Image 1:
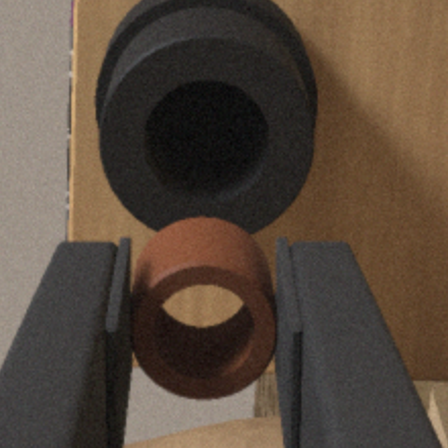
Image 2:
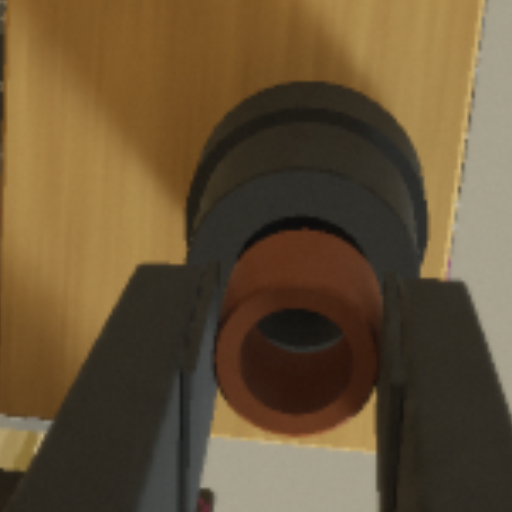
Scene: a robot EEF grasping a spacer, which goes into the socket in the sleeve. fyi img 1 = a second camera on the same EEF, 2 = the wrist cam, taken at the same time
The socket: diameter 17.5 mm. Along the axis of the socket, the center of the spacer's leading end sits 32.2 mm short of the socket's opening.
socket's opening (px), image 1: (206, 142)
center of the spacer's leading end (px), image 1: (202, 283)
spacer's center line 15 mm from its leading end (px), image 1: (204, 329)
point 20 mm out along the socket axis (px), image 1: (207, 182)
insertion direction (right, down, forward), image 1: [0.00, -0.31, 0.95]
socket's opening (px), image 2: (302, 282)
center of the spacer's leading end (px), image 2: (303, 304)
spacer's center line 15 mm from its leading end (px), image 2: (296, 357)
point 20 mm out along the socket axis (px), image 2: (297, 341)
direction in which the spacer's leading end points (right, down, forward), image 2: [0.01, -0.38, 0.93]
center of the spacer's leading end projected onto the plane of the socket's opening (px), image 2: (310, 213)
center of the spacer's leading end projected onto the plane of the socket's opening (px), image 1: (202, 205)

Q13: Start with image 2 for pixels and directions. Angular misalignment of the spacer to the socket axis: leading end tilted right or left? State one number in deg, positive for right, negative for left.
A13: 1

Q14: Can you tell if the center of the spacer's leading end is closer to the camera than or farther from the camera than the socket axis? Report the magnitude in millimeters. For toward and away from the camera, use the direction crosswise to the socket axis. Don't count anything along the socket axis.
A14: closer, 9 mm
